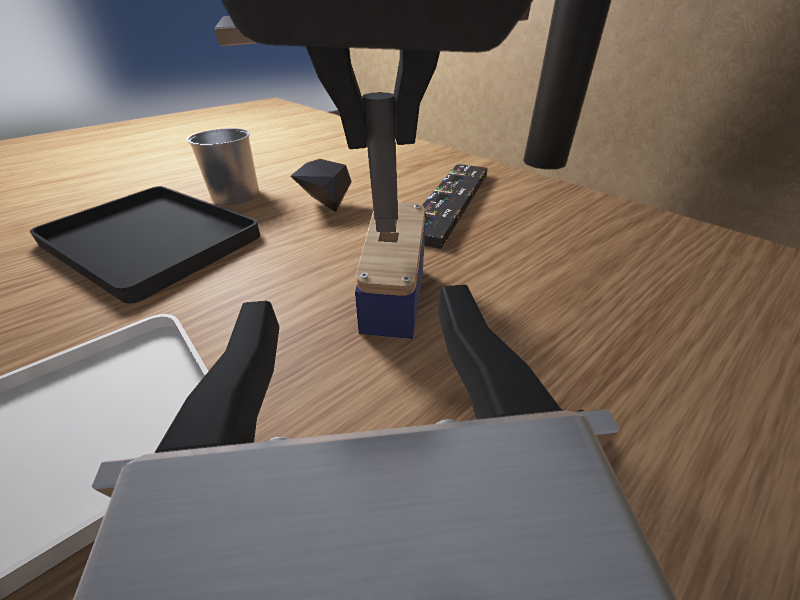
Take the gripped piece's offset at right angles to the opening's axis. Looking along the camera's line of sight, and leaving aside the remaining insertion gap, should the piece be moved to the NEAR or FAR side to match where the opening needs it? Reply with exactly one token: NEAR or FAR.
FAR

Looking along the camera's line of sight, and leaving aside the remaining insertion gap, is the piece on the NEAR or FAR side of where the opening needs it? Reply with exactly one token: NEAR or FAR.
NEAR

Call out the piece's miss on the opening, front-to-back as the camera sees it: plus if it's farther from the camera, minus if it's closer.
-4.4 mm

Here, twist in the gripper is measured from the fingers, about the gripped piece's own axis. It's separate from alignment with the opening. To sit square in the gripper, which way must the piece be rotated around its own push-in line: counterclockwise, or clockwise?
It must be rotated counterclockwise, by 9.1 degrees.
